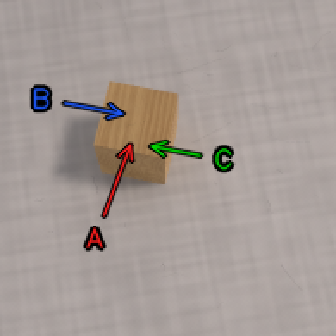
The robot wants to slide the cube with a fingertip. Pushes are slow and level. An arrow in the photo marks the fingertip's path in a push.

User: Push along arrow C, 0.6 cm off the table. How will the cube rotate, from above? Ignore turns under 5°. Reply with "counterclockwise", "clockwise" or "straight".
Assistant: straight
